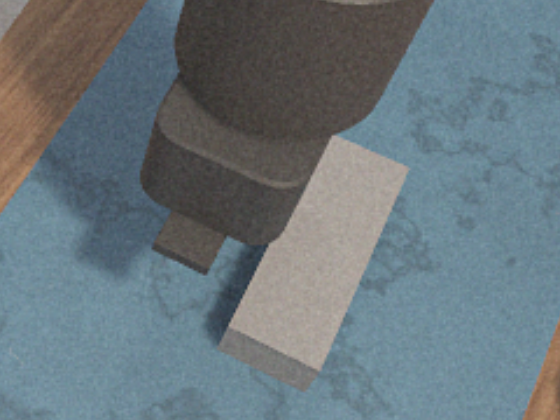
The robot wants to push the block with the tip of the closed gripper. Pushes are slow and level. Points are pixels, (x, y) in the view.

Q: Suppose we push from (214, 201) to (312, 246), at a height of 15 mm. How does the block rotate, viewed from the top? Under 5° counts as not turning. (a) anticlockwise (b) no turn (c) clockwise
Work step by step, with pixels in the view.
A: In the view, it goes mostly right.
The center of mass is at (315, 256). Projected to the push's height, it's at (319, 249).
The push's line passes through the center of mass.
Pushing right, through the center of mass, slides it with almost no turn.
Answer: b
